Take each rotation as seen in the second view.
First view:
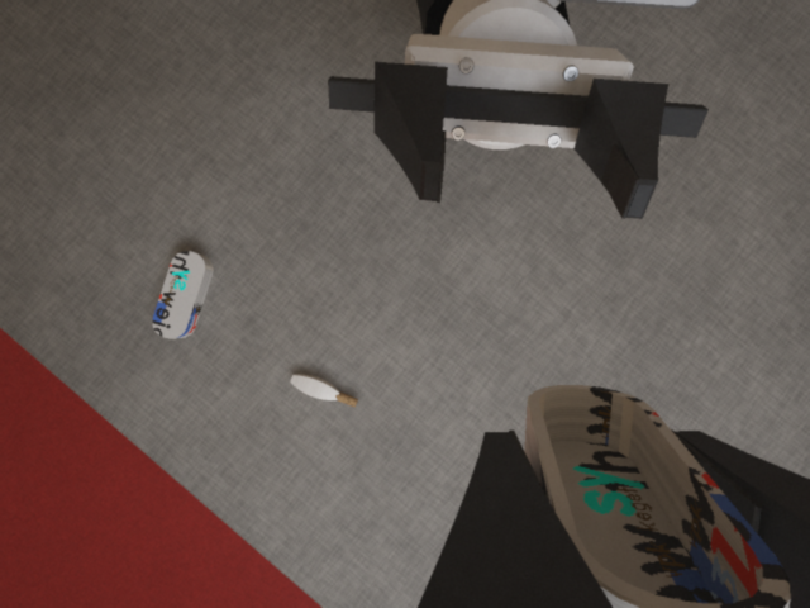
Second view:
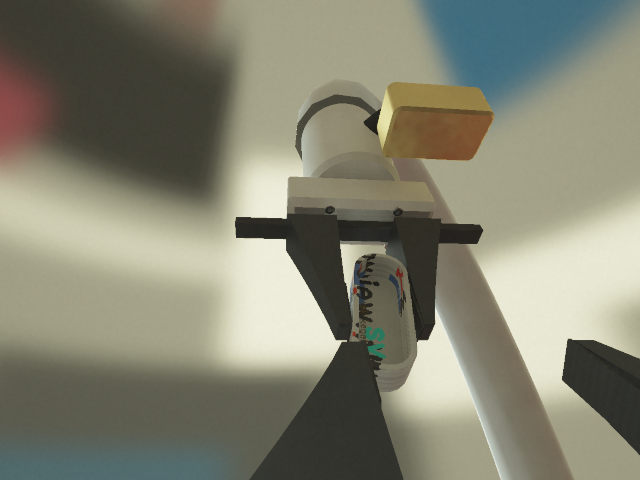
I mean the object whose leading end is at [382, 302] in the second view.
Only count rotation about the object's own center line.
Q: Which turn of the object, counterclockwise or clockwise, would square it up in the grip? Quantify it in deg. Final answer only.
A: 9° counterclockwise
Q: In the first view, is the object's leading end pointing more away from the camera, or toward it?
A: toward
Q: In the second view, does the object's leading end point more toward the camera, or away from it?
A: toward
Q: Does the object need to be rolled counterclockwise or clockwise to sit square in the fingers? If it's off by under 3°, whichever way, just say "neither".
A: counterclockwise
